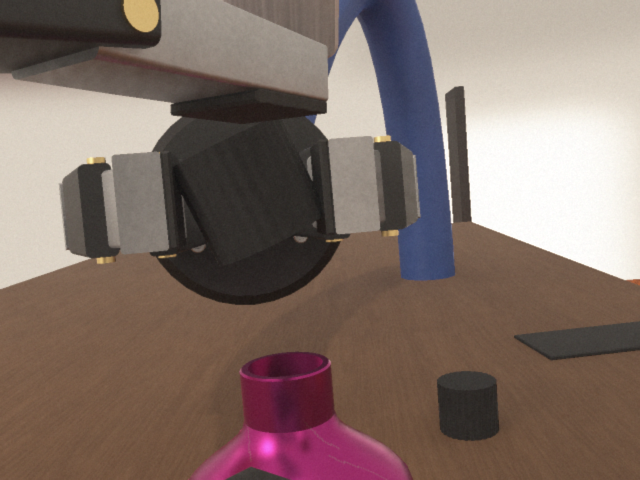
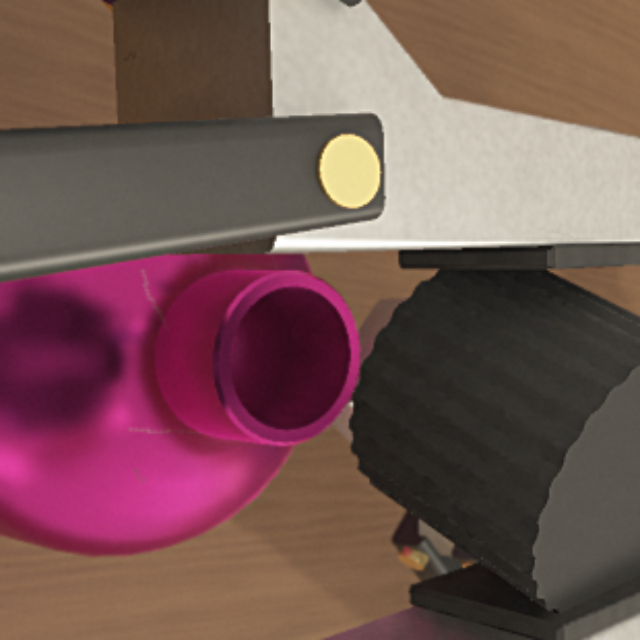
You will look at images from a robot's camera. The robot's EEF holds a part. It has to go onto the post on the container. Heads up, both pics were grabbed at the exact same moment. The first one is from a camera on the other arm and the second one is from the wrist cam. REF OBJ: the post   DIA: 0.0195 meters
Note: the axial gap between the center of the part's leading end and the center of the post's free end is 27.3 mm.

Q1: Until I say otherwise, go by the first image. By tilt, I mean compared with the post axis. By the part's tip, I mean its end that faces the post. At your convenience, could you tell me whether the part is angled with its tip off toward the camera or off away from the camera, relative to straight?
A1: Away
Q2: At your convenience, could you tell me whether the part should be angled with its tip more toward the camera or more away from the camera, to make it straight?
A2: Toward
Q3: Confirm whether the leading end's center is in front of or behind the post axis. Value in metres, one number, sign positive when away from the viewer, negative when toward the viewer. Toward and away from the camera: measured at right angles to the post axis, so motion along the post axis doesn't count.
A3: 0.002
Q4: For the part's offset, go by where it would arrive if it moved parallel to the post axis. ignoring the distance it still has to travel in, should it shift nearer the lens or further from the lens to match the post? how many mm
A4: nearer the lens, 2 mm
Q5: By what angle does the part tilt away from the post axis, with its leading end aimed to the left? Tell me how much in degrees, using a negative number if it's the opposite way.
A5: -22
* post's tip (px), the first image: (285, 364)
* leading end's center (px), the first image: (272, 236)
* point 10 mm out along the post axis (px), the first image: (281, 318)
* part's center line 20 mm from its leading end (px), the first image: (229, 151)
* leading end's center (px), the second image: (457, 374)
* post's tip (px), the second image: (293, 358)
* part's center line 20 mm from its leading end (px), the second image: (617, 470)
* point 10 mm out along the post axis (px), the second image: (353, 362)
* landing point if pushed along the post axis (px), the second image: (277, 361)
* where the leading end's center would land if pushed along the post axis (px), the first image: (283, 361)
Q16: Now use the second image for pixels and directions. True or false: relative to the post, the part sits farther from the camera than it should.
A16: False
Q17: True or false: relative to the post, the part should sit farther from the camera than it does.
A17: True
